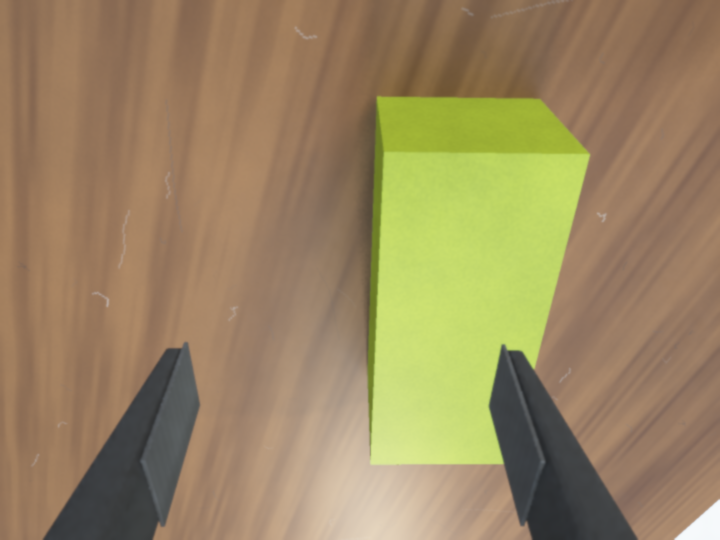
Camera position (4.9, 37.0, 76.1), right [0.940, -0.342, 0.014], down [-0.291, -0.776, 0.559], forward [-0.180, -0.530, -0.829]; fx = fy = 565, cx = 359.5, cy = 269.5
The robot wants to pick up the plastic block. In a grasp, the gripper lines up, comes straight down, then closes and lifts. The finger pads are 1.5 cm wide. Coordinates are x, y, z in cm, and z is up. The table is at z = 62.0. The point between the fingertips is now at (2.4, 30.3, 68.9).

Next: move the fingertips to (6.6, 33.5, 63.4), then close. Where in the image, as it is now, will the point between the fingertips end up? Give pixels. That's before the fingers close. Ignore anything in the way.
(478, 39)

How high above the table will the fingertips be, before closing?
1.4 cm

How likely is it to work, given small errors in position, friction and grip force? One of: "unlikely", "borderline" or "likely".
unlikely

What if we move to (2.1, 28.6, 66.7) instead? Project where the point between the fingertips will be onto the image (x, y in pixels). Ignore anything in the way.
(360, 363)

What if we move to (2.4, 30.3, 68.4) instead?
(345, 357)

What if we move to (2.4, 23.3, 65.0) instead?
(429, 442)

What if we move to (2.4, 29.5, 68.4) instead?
(360, 386)
